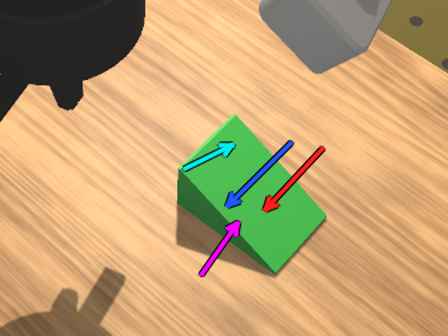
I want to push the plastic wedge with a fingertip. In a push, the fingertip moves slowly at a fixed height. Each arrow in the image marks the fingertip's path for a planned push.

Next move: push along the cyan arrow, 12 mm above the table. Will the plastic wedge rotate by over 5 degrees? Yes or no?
Yes
